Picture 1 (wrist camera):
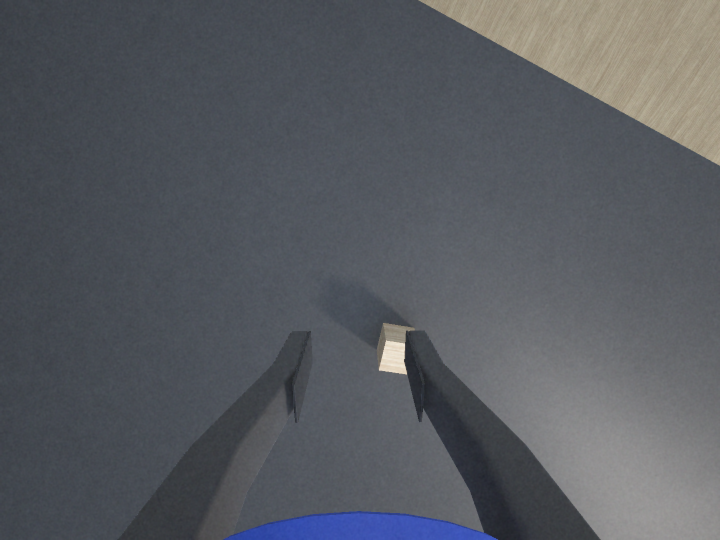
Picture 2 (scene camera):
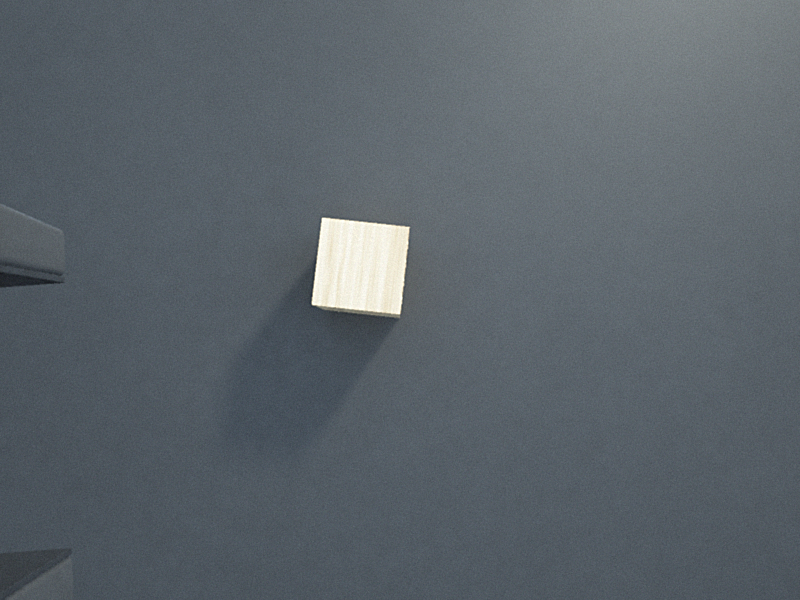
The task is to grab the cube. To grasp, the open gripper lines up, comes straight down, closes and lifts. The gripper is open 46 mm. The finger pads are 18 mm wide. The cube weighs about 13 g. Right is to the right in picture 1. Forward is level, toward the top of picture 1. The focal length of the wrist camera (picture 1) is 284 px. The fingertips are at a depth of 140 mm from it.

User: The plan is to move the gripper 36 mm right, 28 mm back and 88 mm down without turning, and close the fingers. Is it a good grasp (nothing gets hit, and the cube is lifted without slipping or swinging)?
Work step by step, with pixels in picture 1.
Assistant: Open fingertips: (374, 315) and (430, 314)
Their height above the table: 10 mm
Way in: clear.
Between the pads: nothing. They close 4 mm to the side of it.
Answer: No
